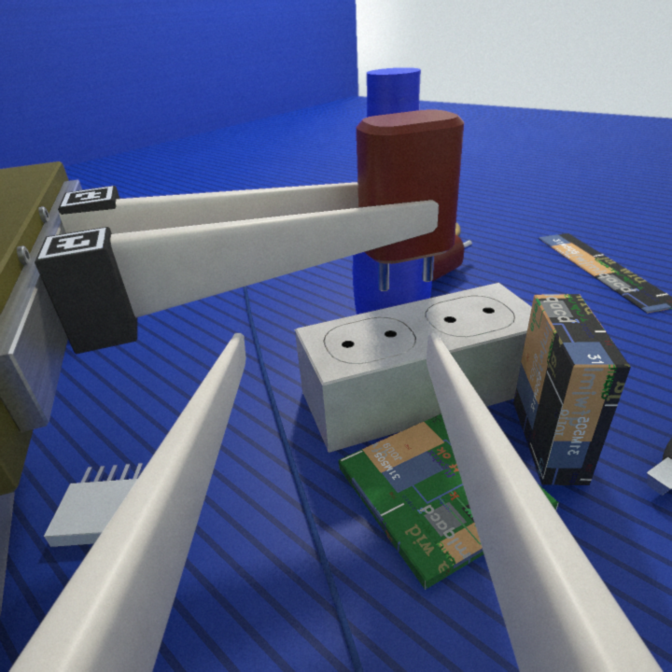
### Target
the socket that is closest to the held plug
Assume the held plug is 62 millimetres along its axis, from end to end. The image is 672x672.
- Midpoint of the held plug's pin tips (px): (405, 284)
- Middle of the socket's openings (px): (369, 339)
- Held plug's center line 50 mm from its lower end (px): (408, 155)
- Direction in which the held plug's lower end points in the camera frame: [0.06, 0.83, 0.55]
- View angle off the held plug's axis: 62 deg
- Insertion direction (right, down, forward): [0.06, 0.83, 0.56]
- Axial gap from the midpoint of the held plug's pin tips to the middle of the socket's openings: 21.3 mm
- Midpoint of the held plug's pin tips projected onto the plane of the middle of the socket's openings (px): (404, 329)
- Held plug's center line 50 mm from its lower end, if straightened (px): (408, 155)
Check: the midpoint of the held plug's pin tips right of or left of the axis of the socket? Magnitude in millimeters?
Right, 14.7 mm
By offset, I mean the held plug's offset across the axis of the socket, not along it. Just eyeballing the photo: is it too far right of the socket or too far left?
It's too far right.
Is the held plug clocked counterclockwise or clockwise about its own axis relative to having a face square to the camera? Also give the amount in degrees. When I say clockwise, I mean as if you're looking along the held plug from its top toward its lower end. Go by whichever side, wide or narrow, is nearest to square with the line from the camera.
Counterclockwise, 26 deg
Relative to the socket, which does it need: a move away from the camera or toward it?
toward
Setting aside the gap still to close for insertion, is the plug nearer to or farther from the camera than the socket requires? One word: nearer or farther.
farther
